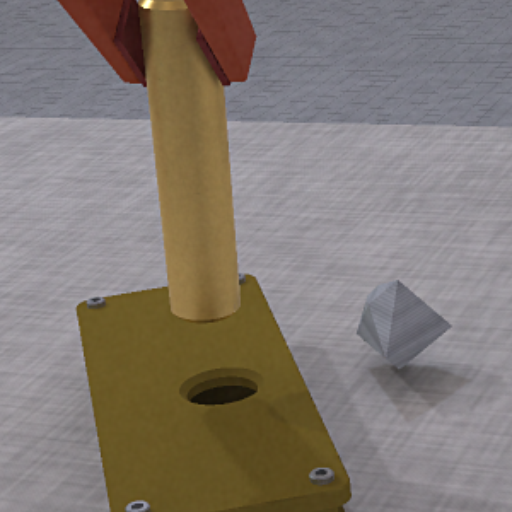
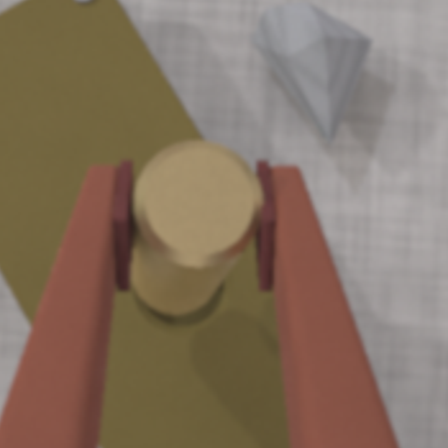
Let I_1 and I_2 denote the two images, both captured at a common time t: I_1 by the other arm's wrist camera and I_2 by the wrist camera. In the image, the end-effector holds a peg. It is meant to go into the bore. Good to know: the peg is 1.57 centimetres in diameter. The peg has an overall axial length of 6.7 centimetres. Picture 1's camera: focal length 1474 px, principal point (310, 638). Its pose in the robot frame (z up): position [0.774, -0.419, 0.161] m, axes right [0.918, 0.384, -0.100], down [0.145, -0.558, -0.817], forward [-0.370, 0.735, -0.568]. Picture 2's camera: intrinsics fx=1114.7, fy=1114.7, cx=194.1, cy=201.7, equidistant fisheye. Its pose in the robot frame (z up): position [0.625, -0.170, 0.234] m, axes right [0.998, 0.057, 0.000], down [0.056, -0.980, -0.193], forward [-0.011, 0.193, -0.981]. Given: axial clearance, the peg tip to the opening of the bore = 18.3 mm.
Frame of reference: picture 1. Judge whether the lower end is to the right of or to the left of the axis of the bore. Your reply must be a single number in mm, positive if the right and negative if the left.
-1.0
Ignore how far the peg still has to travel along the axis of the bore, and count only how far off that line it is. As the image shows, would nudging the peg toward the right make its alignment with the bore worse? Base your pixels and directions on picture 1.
No
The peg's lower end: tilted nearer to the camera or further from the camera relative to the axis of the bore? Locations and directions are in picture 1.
further
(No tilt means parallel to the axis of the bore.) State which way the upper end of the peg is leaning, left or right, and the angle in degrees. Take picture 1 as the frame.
Right, 3 degrees
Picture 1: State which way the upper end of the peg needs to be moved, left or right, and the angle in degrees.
Left, 3 degrees
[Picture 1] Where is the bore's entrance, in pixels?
(221, 385)
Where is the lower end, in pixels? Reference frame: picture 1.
(206, 310)
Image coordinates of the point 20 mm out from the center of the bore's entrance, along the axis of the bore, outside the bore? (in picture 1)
(209, 303)
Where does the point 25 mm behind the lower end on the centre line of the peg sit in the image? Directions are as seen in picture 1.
(196, 201)
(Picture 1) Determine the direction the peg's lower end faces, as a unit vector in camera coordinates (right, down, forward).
[0.04, 0.81, 0.59]
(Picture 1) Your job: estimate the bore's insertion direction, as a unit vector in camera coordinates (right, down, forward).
[0.10, 0.82, 0.57]
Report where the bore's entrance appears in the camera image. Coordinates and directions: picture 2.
(182, 284)
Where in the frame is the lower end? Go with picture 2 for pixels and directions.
(175, 271)
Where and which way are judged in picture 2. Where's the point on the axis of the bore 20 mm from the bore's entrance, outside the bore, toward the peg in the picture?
(180, 270)
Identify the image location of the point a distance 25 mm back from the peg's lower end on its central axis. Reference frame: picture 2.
(182, 251)
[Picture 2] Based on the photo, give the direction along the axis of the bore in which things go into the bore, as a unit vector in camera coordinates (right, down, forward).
[0.00, 0.19, 0.98]
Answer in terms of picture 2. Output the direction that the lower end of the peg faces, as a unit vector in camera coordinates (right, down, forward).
[-0.06, 0.19, 0.98]
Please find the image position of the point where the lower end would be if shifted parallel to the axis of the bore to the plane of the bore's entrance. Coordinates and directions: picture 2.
(176, 283)
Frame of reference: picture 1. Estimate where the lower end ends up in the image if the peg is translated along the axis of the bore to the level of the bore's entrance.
(217, 385)
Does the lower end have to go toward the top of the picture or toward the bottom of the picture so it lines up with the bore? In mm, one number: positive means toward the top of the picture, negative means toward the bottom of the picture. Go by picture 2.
0.0
